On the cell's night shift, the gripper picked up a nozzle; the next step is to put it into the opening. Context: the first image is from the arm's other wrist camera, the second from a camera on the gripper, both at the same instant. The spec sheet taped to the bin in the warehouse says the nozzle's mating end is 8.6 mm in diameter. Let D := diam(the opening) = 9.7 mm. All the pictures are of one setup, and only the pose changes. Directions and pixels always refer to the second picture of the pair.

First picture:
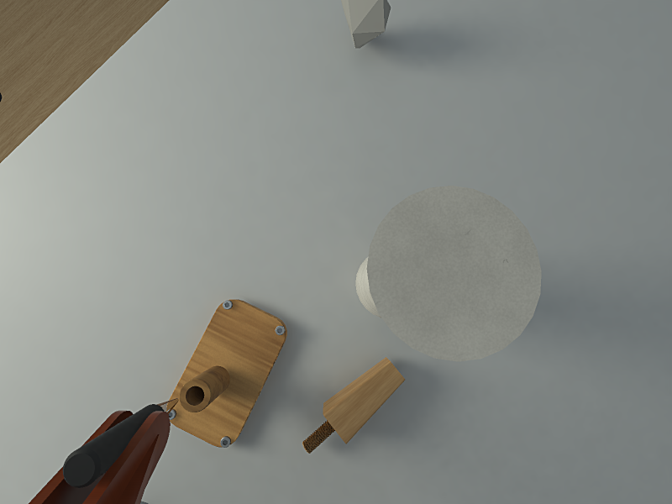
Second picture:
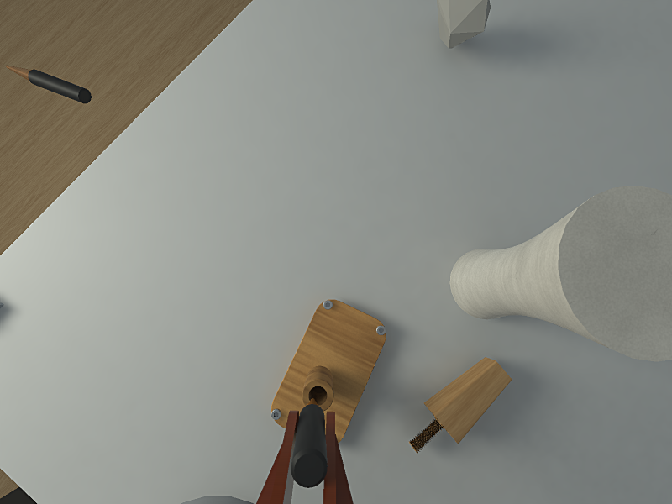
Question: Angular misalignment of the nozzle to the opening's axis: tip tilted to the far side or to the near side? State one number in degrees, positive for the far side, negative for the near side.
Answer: 1

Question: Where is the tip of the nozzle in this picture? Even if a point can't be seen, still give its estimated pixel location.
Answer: [312, 400]

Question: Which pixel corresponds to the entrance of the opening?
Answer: [317, 395]

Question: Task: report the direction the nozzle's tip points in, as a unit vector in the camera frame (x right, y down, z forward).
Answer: [-0.06, 0.15, 0.99]

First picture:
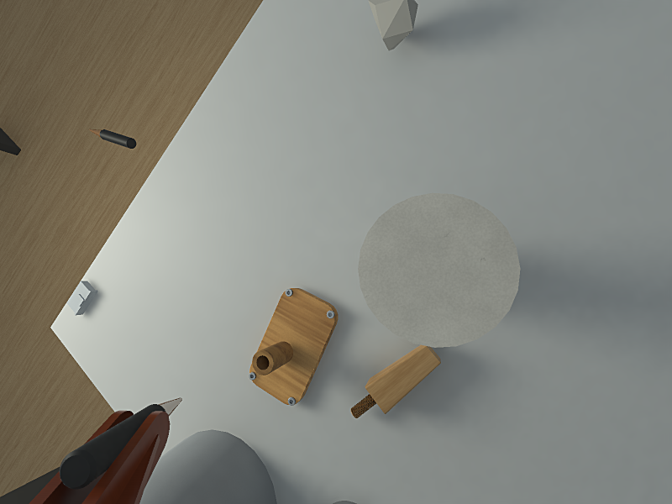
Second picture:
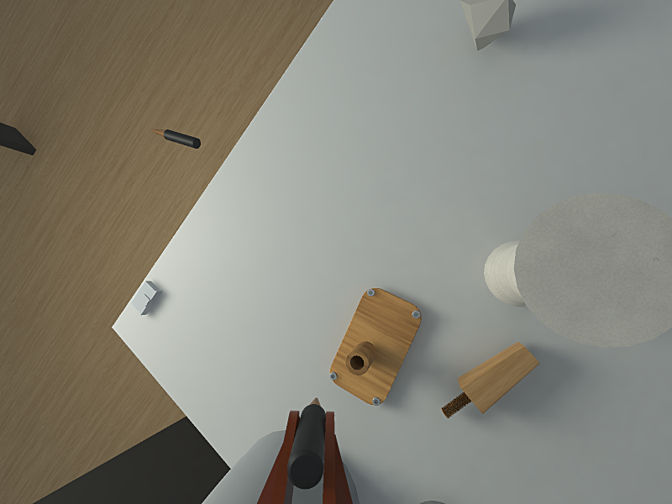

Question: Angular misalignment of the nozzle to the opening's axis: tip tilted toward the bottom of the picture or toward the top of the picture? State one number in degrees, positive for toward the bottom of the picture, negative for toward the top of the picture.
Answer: 3

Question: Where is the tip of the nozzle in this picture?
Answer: [316, 399]

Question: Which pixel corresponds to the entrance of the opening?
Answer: [357, 362]

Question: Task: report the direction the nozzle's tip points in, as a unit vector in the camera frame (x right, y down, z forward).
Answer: [-0.01, 0.14, 0.99]

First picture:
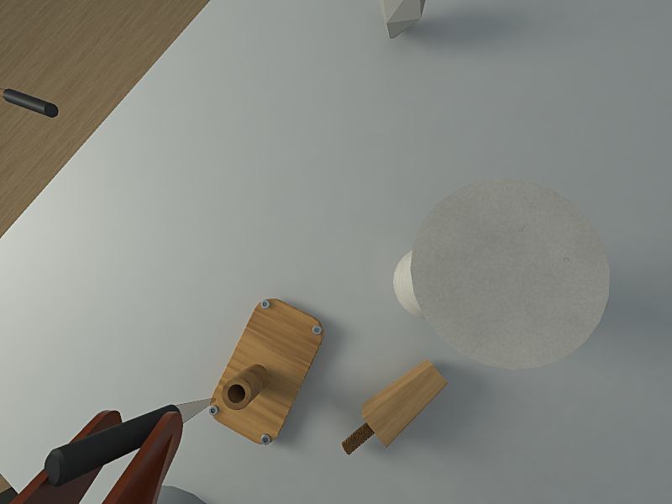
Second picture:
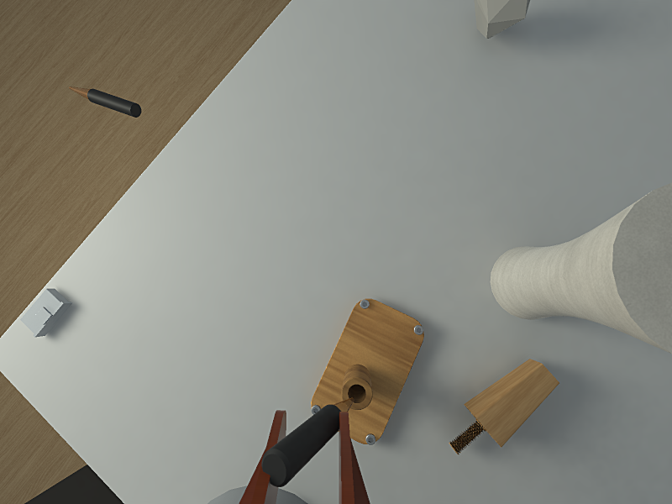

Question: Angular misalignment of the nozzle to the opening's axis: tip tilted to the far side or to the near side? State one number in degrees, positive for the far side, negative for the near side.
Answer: -3

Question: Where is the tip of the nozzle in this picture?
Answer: [352, 399]

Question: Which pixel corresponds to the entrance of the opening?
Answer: [356, 393]

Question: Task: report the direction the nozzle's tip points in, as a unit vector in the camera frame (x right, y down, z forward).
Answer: [0.41, 0.10, 0.91]

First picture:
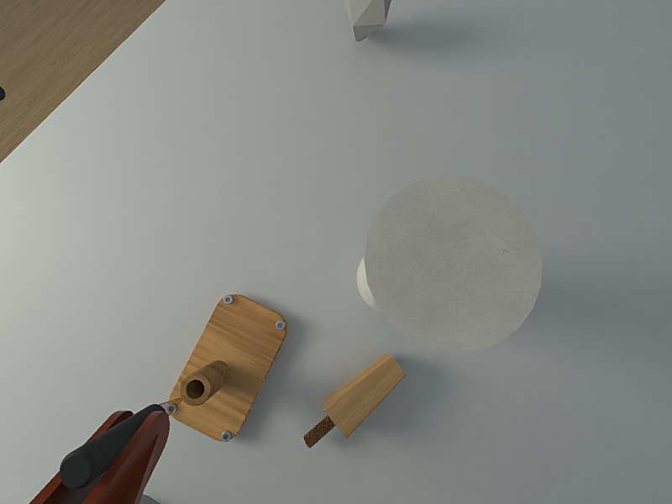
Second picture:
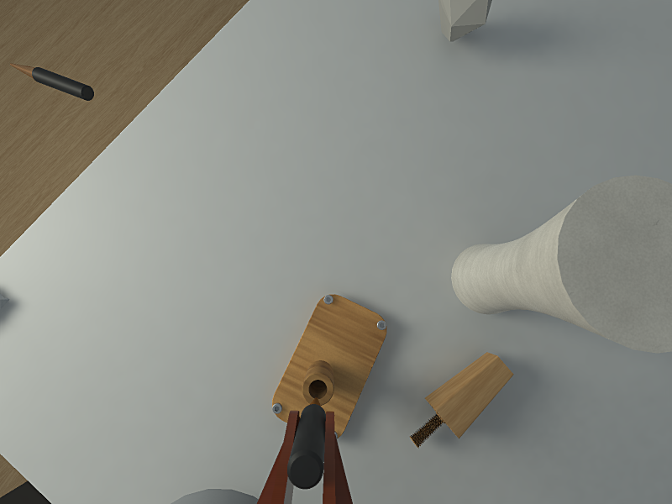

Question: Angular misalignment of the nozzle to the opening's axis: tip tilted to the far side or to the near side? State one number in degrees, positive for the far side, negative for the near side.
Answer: 0

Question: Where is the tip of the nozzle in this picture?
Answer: [316, 399]

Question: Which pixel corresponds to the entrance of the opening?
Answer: [317, 389]

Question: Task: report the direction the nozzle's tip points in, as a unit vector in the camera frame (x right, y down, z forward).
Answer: [-0.01, 0.14, 0.99]

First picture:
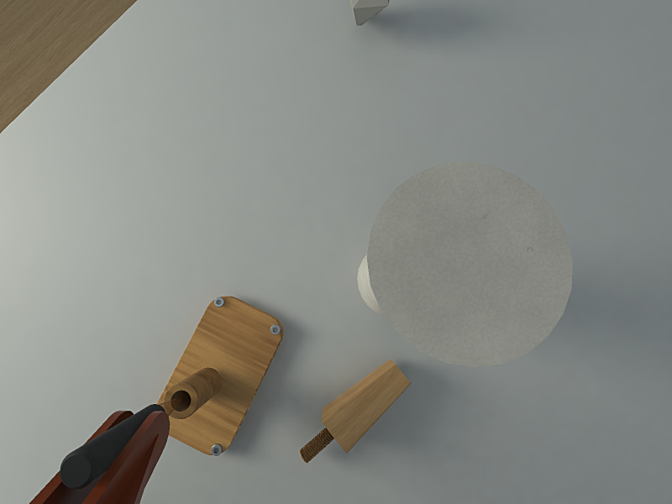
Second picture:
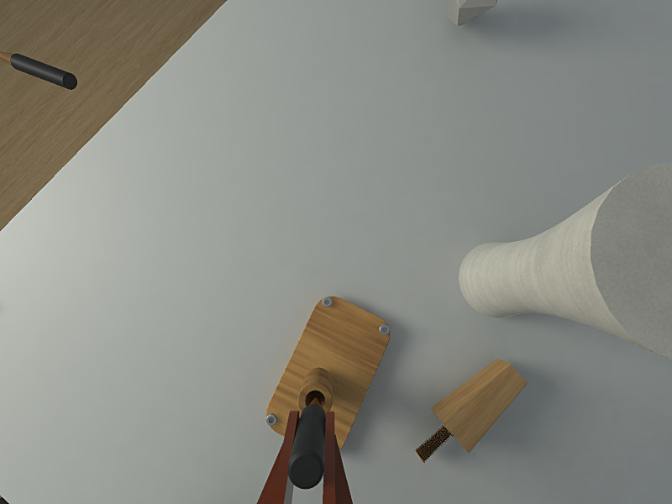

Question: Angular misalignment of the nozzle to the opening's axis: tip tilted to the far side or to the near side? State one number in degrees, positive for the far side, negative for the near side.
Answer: 0

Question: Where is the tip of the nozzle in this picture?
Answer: [315, 399]

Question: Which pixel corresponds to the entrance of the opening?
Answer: [315, 400]

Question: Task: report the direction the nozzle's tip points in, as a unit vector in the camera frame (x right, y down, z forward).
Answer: [-0.02, 0.14, 0.99]
